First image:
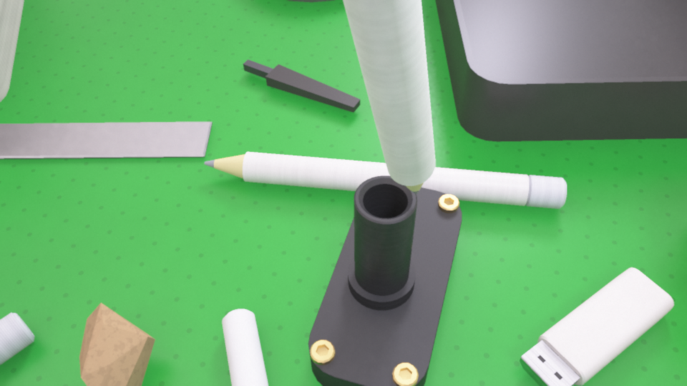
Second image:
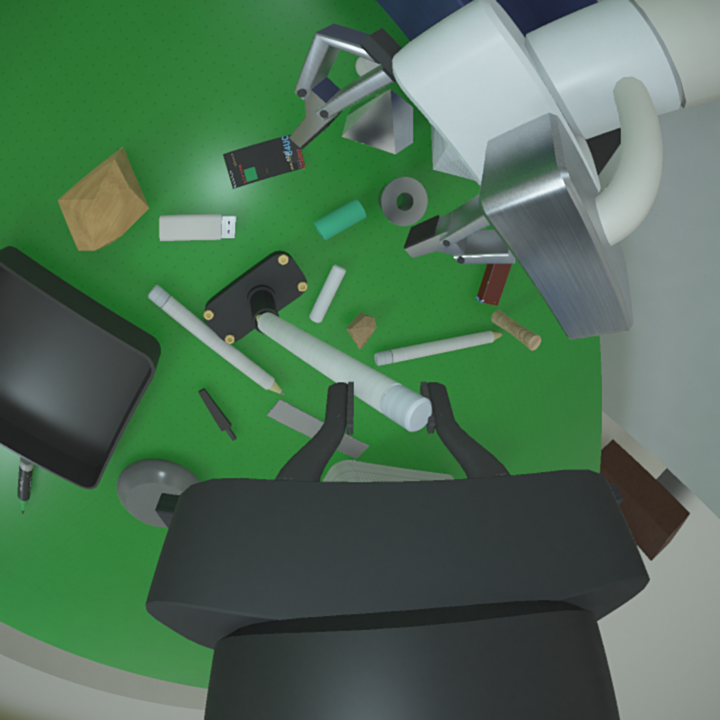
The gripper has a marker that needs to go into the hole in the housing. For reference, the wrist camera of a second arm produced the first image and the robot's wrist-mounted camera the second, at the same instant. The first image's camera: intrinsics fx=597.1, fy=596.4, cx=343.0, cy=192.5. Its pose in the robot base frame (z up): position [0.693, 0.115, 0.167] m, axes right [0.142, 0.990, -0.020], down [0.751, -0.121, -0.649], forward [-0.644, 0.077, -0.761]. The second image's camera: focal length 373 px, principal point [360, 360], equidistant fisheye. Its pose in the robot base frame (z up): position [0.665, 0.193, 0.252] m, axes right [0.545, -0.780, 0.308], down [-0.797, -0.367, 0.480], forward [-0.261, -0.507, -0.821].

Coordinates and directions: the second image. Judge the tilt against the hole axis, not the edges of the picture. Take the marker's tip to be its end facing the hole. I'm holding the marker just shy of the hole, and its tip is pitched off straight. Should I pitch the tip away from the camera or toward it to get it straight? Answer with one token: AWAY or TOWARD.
TOWARD

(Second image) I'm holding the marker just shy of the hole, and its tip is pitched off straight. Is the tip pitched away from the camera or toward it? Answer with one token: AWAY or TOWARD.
AWAY

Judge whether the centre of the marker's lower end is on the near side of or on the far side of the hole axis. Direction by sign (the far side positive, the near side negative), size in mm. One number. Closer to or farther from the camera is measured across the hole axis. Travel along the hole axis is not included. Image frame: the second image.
-5.6

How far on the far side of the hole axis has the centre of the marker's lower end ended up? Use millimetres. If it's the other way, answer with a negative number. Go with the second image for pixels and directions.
-5.6

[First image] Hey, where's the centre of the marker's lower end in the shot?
[415, 191]

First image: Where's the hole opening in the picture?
[385, 197]

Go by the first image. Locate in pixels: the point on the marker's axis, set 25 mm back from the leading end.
[407, 145]

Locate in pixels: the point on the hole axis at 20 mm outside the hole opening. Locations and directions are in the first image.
[388, 141]

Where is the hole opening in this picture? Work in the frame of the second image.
[266, 321]

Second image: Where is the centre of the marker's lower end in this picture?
[256, 316]

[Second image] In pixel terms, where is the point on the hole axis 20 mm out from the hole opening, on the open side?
[269, 336]

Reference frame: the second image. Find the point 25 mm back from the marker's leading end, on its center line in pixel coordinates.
[273, 326]

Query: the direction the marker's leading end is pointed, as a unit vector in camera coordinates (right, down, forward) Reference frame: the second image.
[-0.59, -0.32, 0.74]

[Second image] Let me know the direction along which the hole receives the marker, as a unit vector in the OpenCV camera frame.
[-0.31, -0.48, 0.82]

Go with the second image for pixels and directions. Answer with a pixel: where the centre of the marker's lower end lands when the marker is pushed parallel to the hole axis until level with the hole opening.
[256, 314]

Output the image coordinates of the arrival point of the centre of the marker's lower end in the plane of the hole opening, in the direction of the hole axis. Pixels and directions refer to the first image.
[415, 198]
